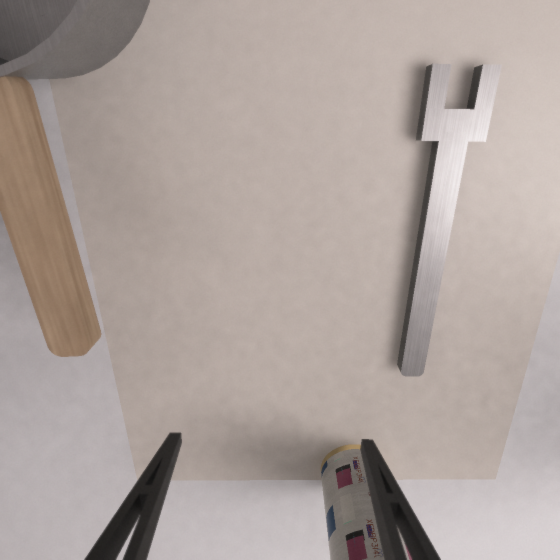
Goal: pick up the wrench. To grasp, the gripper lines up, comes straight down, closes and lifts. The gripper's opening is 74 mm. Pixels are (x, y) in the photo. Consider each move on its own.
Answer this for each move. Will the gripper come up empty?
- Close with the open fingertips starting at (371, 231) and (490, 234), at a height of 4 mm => No
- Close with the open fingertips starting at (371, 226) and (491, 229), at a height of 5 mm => No
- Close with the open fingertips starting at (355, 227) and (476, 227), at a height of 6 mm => No
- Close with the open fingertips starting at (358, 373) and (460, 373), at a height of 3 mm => Yes
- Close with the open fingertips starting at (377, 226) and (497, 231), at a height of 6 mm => No
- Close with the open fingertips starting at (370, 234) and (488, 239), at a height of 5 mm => No
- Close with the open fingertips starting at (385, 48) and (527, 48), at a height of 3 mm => Yes
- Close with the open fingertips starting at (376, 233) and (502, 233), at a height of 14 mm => Yes
